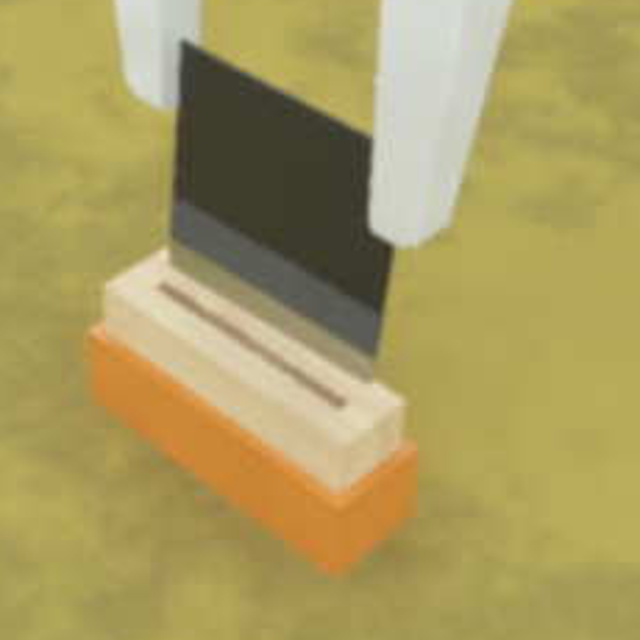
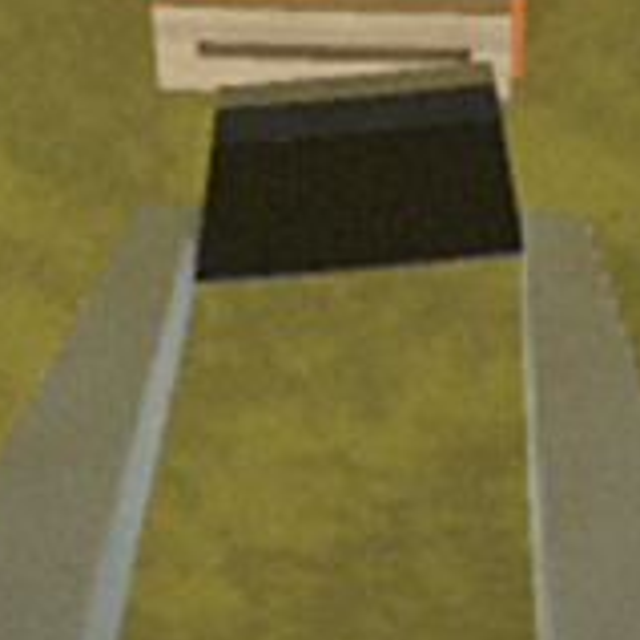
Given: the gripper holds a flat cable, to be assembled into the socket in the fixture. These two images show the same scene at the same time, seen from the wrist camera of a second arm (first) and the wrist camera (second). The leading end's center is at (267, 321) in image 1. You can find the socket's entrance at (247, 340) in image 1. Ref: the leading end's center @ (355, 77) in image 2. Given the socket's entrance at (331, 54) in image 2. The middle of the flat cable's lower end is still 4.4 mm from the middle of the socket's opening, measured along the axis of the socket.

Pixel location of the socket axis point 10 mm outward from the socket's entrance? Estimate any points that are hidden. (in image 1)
(249, 269)

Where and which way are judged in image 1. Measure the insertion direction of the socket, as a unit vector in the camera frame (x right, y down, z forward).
[0.01, 0.78, 0.62]

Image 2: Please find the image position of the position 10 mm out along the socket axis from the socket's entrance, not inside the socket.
(323, 108)

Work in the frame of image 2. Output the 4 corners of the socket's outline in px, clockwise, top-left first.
(193, 42), (470, 49), (470, 64), (194, 56)

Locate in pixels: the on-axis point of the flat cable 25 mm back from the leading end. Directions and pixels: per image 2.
(357, 235)

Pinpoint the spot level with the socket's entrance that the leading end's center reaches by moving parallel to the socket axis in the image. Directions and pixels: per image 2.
(357, 54)

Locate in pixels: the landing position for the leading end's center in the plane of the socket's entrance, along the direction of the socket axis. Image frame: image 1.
(266, 352)

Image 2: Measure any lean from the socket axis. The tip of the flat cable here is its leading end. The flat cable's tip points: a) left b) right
a

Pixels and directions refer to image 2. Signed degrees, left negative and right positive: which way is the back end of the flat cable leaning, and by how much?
+4°

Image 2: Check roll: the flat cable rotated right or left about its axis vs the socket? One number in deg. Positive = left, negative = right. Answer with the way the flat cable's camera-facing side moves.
6

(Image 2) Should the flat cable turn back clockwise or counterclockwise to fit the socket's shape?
clockwise

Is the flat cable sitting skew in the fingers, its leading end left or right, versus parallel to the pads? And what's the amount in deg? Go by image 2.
Left, 4°

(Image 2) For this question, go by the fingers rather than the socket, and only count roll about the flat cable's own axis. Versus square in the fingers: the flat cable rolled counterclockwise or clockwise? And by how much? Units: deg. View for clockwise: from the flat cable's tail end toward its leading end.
Counterclockwise, 6°

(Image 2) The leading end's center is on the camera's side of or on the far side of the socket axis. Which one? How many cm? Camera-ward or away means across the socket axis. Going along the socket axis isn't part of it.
Camera's side, 0.04 cm

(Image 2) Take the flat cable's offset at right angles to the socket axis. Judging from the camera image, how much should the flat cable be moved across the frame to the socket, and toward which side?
2.6 mm toward the left

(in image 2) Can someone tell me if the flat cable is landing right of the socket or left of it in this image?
It's landing right of it.
